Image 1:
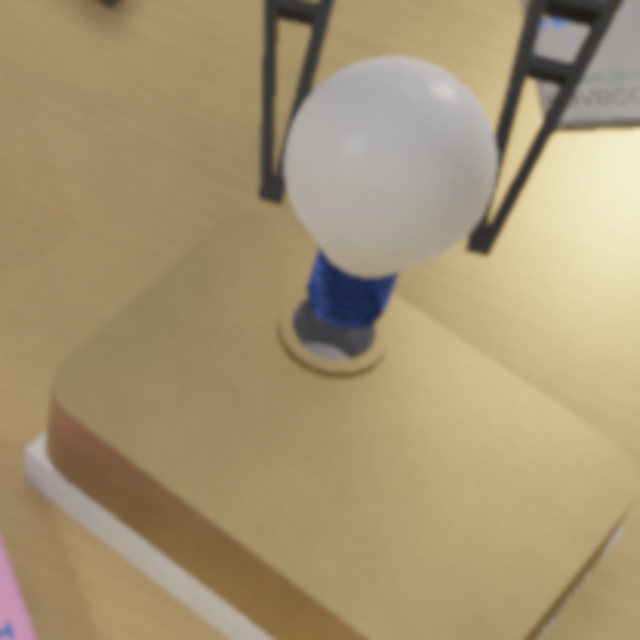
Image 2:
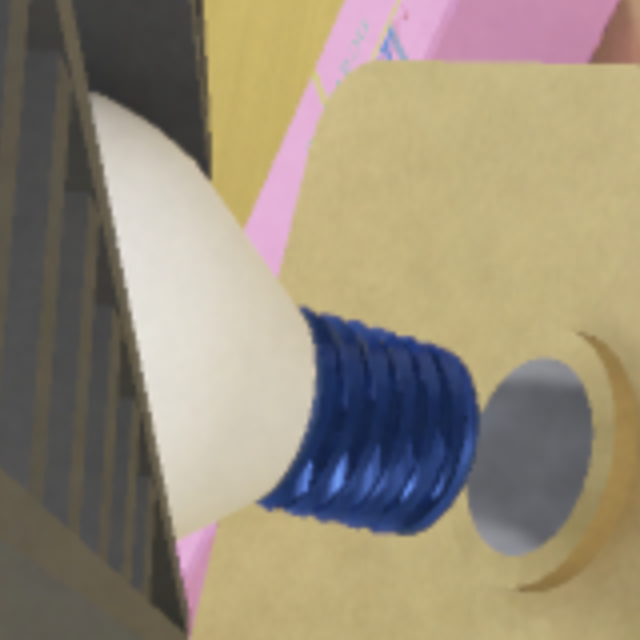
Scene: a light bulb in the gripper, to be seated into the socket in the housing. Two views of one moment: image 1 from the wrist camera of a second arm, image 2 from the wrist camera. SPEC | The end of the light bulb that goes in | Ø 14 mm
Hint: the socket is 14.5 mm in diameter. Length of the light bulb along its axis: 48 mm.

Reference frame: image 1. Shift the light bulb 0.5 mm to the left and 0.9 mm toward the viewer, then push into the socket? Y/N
No. That move goes the wrong way. Shift the light bulb 0.5 mm to the left and 0.9 mm away from the viewer. Then guide it straight in.
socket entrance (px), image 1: (334, 326)
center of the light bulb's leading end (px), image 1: (346, 299)
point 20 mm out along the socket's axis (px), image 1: (358, 249)
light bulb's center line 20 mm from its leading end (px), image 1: (372, 218)
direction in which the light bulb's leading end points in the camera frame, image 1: [-0.12, 0.62, 0.78]
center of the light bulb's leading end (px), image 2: (423, 442)
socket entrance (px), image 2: (527, 456)
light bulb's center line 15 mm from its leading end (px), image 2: (242, 398)
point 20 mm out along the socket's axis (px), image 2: (295, 397)
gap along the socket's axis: 8.6 mm
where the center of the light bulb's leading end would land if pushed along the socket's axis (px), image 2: (519, 466)
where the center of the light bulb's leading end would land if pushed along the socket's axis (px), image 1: (336, 331)
